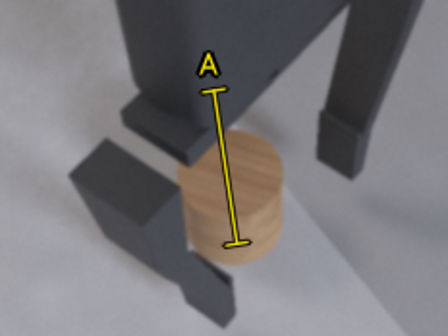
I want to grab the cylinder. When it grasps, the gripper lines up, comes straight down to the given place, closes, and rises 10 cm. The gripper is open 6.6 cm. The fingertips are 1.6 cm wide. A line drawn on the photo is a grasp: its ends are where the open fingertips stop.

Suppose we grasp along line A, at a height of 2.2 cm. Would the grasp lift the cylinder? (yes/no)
yes
